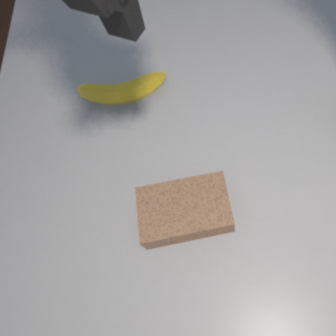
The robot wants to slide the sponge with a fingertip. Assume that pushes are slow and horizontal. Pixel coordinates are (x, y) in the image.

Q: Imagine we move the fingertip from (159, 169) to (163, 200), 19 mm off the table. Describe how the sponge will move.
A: It slides, and turns counterclockwise by about 20° (seen from above).
